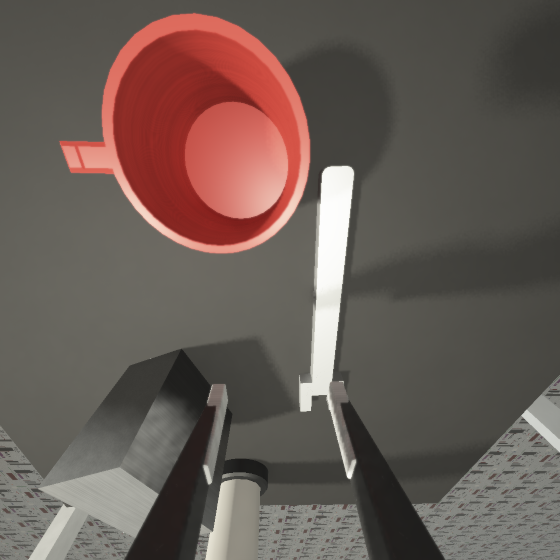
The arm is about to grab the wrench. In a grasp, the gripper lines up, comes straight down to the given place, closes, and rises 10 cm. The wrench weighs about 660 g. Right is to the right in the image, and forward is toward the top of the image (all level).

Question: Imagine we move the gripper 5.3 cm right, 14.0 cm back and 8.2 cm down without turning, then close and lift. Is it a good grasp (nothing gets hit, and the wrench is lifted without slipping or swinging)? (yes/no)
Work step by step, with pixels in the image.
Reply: Open fingertips: (294, 405) and (343, 404)
Their height above the table: 0.6 cm
Way in: clear.
The fingers overlap it by 0.7 cm from their tips.
Width at the pads: 4.7 cm
Once gripped, the pads press on it head-on.
Weight: about 660 g
Center of mass: (324, 329), 11.7 cm horizontally from the middle of where it's gripped
That's more twist than the pads can resist.
Answer: no

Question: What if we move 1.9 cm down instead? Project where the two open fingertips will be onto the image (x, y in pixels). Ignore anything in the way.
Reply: (232, 366) and (321, 364)

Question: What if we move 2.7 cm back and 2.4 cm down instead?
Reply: (237, 386) and (317, 384)

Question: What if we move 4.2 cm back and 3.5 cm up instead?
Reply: (223, 505) and (336, 500)

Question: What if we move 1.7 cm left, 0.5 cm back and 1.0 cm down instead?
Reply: (204, 383) and (298, 381)

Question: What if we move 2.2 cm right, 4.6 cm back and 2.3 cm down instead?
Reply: (266, 403) and (342, 401)

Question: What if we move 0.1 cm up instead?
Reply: (226, 393) and (328, 390)

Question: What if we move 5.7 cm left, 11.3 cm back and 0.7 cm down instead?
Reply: (175, 475) and (247, 472)

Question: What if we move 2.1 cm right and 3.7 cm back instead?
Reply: (263, 427) and (352, 424)
